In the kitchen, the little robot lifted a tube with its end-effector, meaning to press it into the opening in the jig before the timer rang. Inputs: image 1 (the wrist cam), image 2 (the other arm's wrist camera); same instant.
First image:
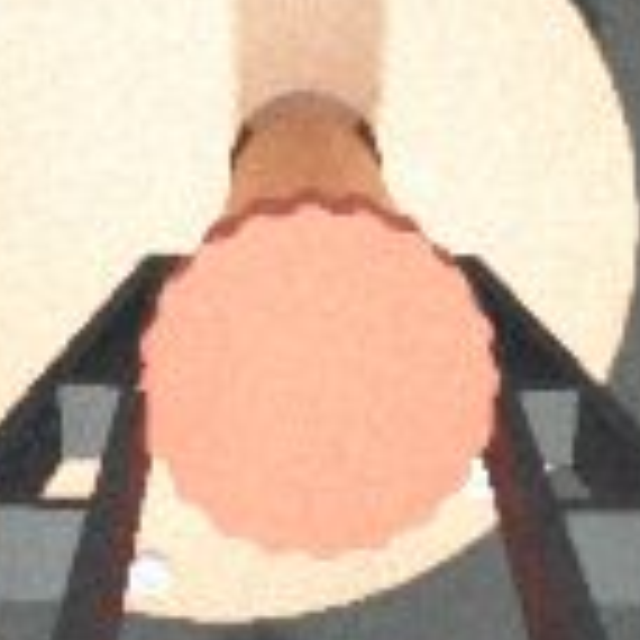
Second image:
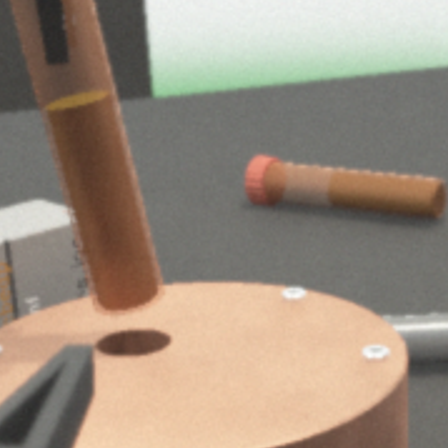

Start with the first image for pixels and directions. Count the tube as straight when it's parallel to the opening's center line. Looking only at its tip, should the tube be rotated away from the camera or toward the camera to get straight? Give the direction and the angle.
Toward the camera, 9°
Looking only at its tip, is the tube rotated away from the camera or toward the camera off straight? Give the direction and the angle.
Away from the camera, 9°
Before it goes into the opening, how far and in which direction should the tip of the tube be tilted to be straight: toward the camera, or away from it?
9° toward the camera
